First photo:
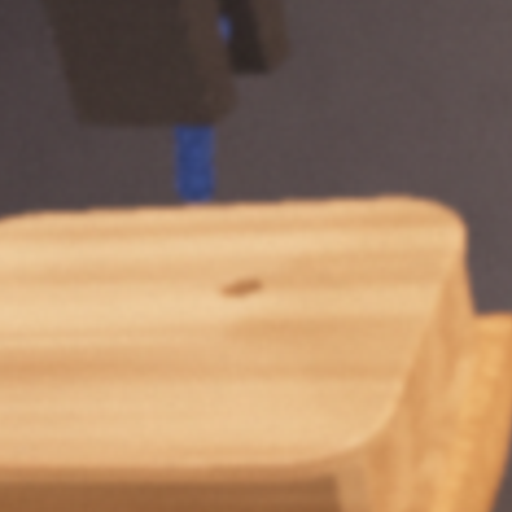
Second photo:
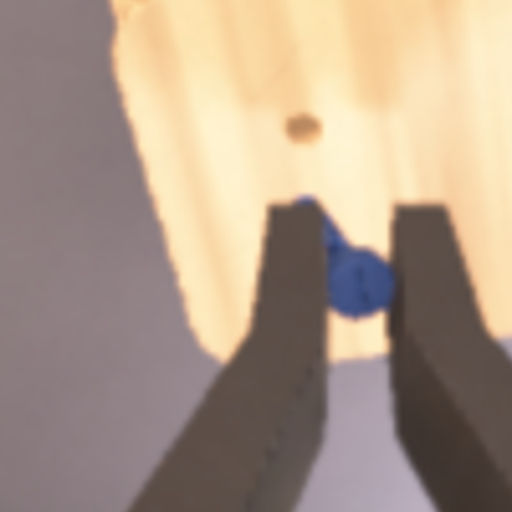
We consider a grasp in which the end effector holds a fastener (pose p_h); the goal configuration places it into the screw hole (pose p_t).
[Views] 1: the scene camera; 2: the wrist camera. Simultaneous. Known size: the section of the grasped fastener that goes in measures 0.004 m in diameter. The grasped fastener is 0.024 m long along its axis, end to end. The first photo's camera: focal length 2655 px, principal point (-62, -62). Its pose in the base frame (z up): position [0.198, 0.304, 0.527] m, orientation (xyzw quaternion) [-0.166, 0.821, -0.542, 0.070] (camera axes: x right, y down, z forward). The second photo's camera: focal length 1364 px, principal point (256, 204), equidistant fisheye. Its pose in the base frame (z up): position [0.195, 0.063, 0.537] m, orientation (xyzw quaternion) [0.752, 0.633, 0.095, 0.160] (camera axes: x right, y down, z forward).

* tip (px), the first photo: (195, 191)
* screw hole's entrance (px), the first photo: (240, 286)
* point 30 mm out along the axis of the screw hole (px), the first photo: (189, 39)
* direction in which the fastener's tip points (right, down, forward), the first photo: [0.08, 0.79, 0.60]
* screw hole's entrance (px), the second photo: (303, 131)
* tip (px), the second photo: (305, 208)
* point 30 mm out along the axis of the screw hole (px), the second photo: (310, 291)
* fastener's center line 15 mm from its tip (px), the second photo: (339, 257)
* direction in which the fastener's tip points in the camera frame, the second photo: [-0.22, -0.36, 0.91]
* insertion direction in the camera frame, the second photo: [0.00, -0.62, 0.79]
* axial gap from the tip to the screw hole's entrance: 11.6 mm
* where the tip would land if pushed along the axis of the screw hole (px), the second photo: (302, 151)
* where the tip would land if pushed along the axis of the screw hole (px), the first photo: (215, 284)
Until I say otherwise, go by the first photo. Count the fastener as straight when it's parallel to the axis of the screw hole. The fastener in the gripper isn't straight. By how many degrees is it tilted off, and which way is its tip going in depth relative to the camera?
20°, tip away from the camera
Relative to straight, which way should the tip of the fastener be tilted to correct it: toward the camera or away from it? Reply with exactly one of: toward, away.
toward
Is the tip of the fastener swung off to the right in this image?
No.
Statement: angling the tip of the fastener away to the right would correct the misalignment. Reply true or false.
true
